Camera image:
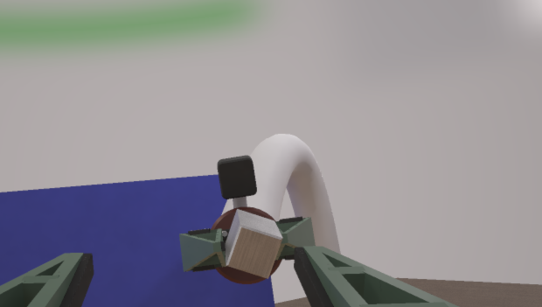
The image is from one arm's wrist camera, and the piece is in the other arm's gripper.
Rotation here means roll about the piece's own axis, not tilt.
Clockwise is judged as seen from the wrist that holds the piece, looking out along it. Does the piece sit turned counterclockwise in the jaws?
Yes
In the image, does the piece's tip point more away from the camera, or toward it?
Toward
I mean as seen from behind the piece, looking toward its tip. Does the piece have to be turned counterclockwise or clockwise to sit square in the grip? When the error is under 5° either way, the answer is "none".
Clockwise
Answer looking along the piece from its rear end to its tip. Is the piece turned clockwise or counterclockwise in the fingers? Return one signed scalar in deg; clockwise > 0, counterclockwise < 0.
-26
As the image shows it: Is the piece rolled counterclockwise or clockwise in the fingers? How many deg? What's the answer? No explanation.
26° clockwise
